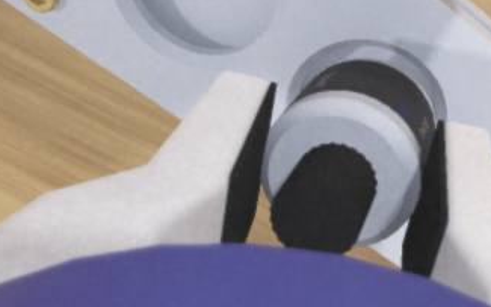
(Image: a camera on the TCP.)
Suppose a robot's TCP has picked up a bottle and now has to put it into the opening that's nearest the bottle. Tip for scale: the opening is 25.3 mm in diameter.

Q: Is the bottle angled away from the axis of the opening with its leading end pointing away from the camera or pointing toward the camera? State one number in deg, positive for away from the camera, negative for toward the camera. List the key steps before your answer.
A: If it were straight, the bottle would be seen about 30° from end-on
It's seen about 23° from end-on
Its tail end leans 30 - 23 = 7° toward the camera, so its leading end points away from the camera
=> 7
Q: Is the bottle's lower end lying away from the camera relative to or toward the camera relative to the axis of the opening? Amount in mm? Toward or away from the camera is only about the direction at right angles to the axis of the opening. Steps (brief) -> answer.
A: Leading end at (368, 121), opening at (366, 114)
Gap along the axis ≈ 5.2 mm
Pushed straight in, it lands at (372, 107)
Its miss has a component of 8.3 px toward the camera
Scale that way ≈ 4.86 px/mm
Offset = 8.3 / 4.86 = 1.7 mm
=> Toward, 1.7 mm
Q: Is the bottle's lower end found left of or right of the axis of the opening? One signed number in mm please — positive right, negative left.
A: 0.7
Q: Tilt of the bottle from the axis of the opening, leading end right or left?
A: Right
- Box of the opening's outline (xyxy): [296, 50, 436, 173]
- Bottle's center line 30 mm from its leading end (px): (327, 196)
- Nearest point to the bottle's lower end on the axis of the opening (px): (363, 128)
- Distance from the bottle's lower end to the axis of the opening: 1.8 mm
